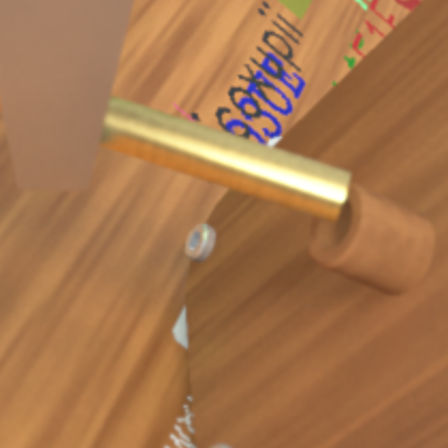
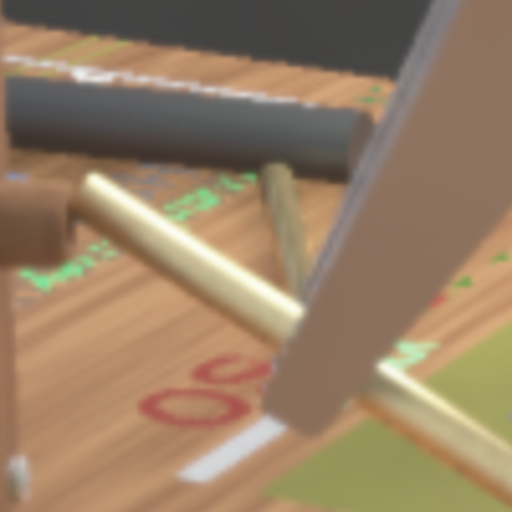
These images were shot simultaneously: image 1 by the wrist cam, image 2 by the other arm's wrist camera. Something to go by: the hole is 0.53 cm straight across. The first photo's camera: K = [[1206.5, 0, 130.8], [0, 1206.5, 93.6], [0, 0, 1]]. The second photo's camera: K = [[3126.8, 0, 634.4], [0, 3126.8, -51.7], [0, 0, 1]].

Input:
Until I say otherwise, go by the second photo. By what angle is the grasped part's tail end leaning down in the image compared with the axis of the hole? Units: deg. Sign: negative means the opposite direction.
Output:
30.9
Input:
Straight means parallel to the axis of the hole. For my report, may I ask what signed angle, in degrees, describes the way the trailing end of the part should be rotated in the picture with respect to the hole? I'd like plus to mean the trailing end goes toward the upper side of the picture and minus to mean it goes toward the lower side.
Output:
+30.9°
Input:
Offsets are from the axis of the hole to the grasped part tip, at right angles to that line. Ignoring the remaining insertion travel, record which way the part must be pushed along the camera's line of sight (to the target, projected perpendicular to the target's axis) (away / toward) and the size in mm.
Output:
Away, 1.2 mm
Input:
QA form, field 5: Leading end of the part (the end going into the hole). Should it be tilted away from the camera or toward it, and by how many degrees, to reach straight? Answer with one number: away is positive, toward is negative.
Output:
-13.6°
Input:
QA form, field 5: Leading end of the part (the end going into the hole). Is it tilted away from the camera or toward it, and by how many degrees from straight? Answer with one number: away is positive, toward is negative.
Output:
13.6°
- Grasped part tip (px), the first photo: (342, 198)
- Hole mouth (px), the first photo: (334, 223)
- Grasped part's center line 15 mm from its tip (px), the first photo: (193, 148)
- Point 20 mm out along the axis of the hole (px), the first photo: (162, 148)
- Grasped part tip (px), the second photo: (84, 195)
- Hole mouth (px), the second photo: (70, 224)
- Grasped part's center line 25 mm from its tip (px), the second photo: (284, 327)
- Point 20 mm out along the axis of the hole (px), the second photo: (268, 226)
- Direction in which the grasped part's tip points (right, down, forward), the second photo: [-0.83, -0.50, 0.24]
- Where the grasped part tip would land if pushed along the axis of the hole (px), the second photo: (69, 195)
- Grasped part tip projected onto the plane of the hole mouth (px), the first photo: (355, 203)
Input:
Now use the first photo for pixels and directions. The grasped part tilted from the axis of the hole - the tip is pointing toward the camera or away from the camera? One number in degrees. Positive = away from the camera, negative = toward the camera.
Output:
-33.0
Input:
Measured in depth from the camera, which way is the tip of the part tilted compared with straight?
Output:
Toward the camera
